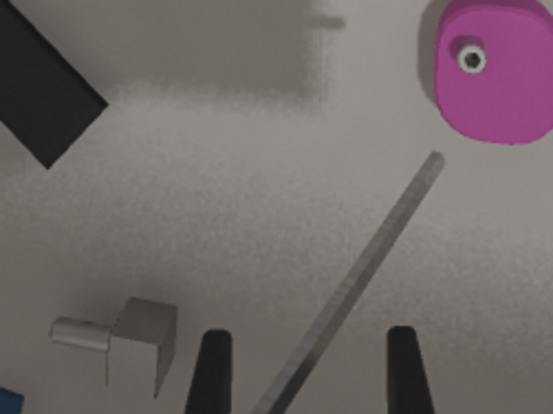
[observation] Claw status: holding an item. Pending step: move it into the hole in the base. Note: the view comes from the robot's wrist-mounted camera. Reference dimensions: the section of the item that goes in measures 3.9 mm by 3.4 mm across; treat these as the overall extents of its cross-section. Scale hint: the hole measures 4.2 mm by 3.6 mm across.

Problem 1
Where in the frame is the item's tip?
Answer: (437, 159)
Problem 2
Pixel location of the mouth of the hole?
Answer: (472, 60)
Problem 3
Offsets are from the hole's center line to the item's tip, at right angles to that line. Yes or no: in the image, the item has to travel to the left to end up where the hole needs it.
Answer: No
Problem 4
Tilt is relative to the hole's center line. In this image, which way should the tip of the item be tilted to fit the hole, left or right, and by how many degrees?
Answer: Left, 16 degrees
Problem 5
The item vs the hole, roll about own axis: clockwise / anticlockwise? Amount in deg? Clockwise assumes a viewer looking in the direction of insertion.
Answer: Hard to tell from this view: probably between 6° clockwise and 27° anticlockwise. A closer look or another angle would help.
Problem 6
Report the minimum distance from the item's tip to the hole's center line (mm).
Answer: 6
